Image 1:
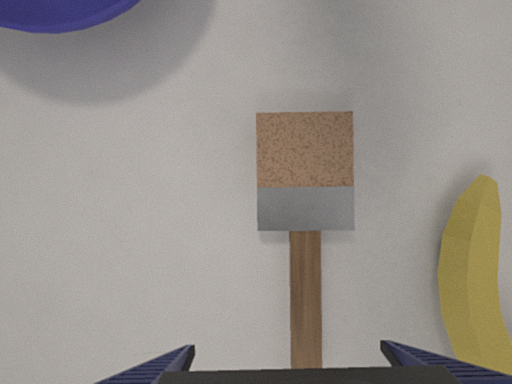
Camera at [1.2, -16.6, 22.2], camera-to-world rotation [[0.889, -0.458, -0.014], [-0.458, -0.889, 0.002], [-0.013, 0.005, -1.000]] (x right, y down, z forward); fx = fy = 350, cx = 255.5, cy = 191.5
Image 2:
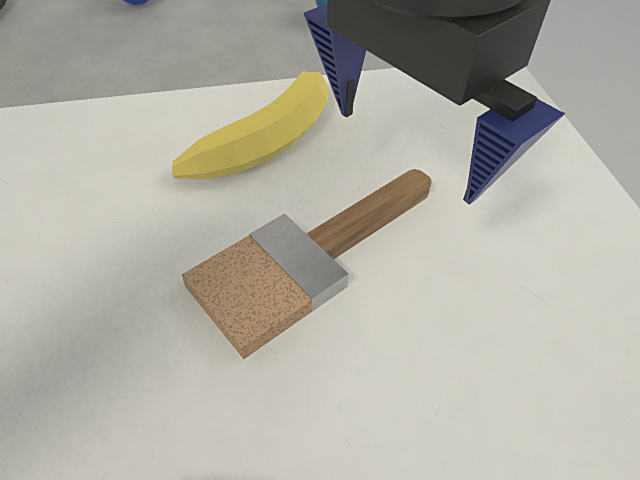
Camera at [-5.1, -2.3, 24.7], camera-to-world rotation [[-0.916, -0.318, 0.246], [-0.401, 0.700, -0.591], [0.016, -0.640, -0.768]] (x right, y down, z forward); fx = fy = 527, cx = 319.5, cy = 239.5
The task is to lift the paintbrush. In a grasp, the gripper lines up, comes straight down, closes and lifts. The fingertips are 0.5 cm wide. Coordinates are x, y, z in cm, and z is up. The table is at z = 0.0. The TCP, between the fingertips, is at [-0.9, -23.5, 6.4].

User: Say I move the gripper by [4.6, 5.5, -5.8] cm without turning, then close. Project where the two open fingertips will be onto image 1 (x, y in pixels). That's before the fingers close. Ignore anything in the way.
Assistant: [238, 193] and [374, 189]

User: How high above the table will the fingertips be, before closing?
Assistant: 0.7 cm

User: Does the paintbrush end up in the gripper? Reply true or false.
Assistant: true

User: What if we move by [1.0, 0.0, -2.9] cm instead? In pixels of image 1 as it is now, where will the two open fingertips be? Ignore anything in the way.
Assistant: [222, 316] and [378, 312]

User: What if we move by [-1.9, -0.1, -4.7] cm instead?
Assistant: [182, 330] and [324, 326]

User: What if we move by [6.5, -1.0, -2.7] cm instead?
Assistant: [323, 287] and [481, 283]

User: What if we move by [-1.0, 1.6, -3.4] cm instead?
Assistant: [176, 305] and [328, 301]

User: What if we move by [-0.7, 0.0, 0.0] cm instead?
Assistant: [181, 356] and [365, 352]

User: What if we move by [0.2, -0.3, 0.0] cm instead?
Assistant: [201, 352] and [386, 348]

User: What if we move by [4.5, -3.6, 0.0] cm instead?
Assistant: [320, 376] and [506, 372]

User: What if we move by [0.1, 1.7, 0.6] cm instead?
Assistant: [177, 319] and [368, 314]
